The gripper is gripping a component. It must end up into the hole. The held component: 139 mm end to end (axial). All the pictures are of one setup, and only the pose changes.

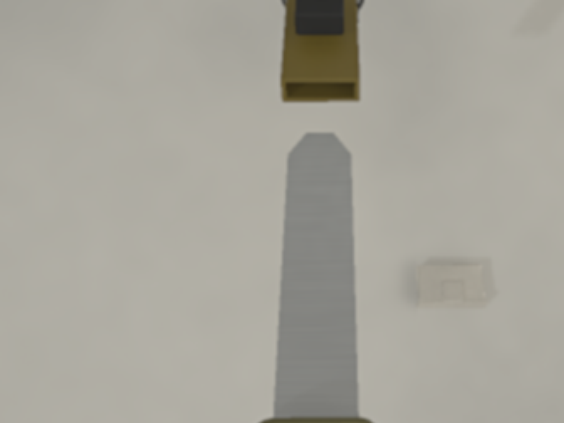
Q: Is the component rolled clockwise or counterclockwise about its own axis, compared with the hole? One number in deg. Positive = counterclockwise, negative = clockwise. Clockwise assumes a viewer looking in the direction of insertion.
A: 0
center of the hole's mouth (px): [320, 90]
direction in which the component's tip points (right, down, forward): [-0.02, -0.75, 0.67]

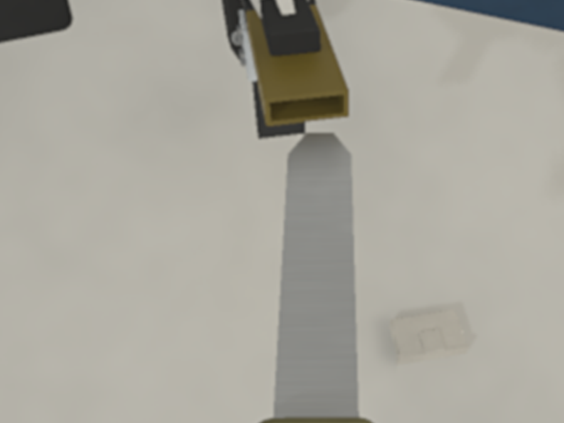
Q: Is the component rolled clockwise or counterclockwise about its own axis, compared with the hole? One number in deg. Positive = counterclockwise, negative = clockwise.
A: 0
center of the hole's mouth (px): [307, 107]
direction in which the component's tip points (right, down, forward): [-0.02, -0.75, 0.67]

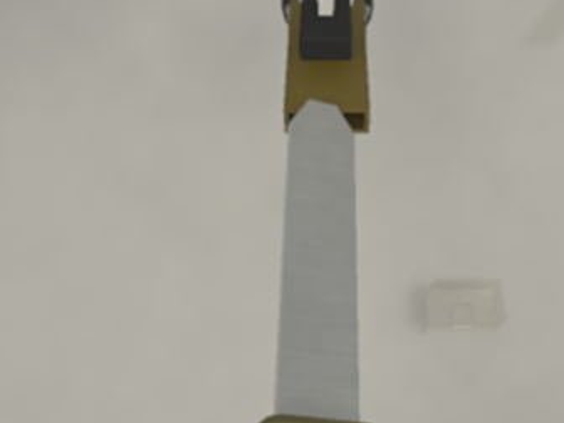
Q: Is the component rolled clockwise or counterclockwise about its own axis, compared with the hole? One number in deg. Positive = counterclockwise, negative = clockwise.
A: -19
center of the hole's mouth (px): [326, 121]
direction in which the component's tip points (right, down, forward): [-0.01, -0.82, 0.58]

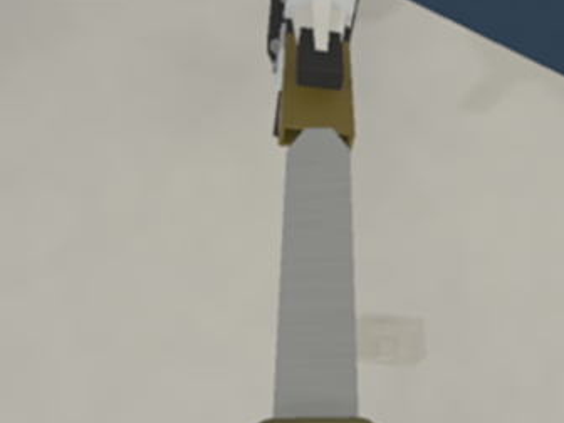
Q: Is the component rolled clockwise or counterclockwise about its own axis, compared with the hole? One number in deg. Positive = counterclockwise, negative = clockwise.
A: +10
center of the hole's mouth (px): [316, 139]
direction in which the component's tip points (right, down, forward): [-0.02, -0.76, 0.65]

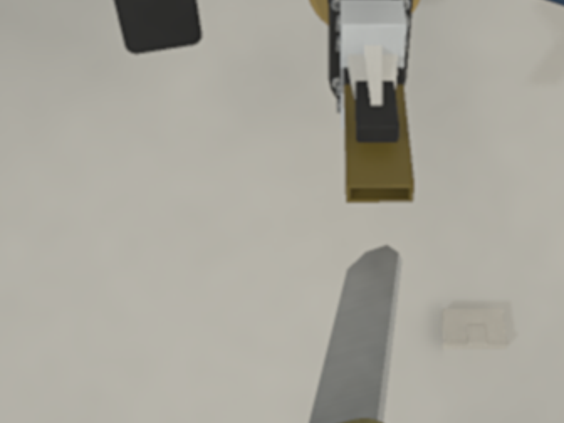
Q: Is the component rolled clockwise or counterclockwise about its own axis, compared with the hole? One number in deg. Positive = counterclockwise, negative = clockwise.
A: +26
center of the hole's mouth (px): [379, 194]
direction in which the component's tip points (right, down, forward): [0.12, -0.41, 0.90]

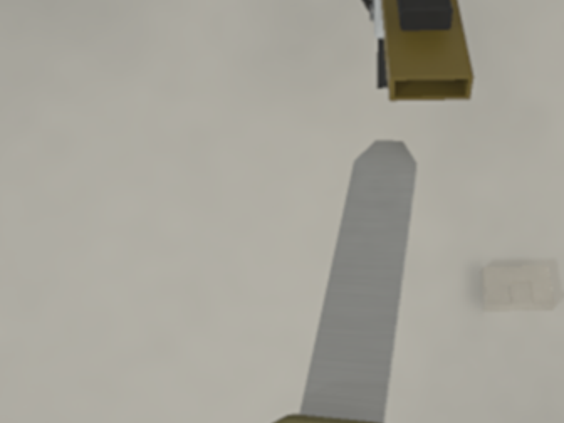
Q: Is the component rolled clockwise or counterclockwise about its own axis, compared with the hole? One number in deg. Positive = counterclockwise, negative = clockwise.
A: +6
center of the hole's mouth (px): [430, 88]
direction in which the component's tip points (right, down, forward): [0.15, -0.73, 0.67]

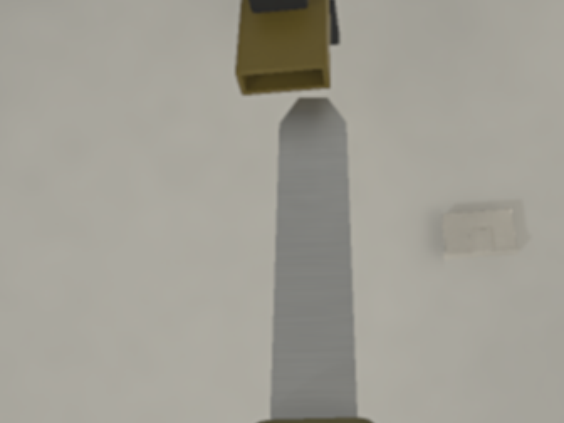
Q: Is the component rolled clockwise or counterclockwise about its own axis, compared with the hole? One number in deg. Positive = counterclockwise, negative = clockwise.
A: -6
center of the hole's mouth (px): [283, 80]
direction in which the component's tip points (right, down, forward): [-0.03, -0.83, 0.56]

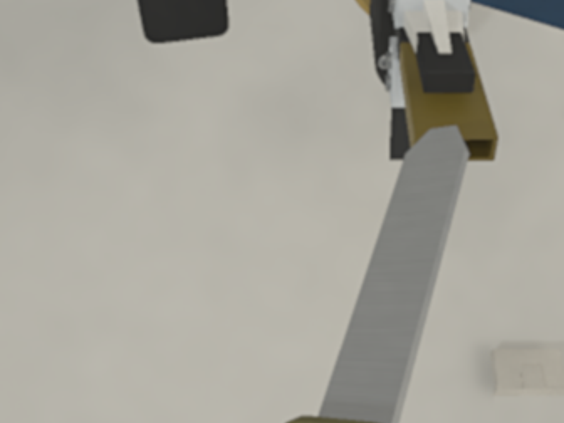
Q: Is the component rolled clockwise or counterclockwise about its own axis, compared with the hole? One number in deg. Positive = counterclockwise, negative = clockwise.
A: +27
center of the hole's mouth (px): [455, 148]
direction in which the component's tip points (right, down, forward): [0.29, -0.75, 0.59]
